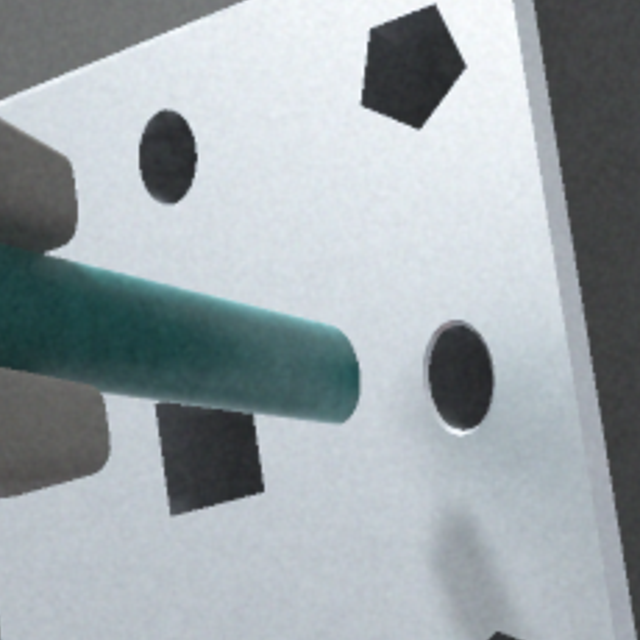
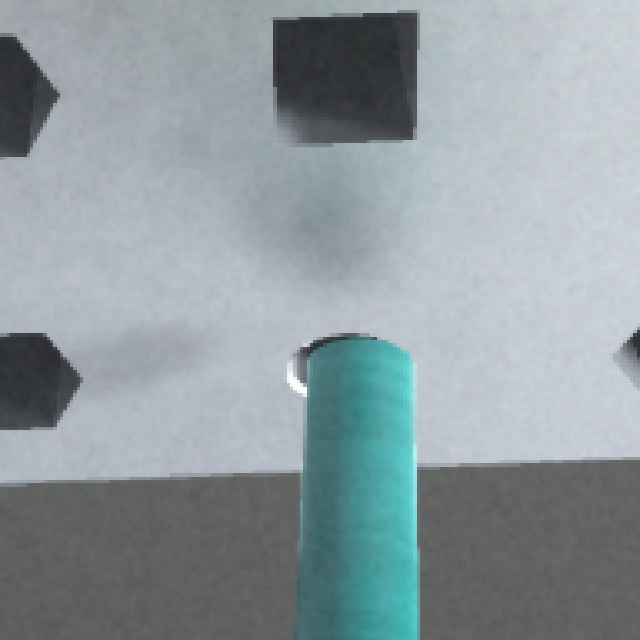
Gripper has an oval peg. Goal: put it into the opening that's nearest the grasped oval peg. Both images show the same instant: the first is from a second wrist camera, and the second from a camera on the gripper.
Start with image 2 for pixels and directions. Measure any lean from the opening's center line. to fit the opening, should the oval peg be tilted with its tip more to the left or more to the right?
left
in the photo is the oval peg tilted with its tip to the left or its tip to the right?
right
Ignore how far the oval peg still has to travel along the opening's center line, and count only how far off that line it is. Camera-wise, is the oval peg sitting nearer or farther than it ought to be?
nearer
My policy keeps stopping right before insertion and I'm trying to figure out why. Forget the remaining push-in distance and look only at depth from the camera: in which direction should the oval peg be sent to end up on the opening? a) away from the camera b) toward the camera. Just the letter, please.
a
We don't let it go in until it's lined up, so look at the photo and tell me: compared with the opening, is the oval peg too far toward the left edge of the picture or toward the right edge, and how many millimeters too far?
Toward the right edge, 1.3 mm
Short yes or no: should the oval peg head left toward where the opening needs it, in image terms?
Yes
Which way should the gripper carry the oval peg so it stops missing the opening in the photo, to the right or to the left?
It should carry it to the left.
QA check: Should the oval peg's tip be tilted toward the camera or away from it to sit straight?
The tip should be tilted 5° away from the camera.
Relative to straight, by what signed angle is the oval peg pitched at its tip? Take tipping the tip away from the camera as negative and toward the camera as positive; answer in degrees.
+5°
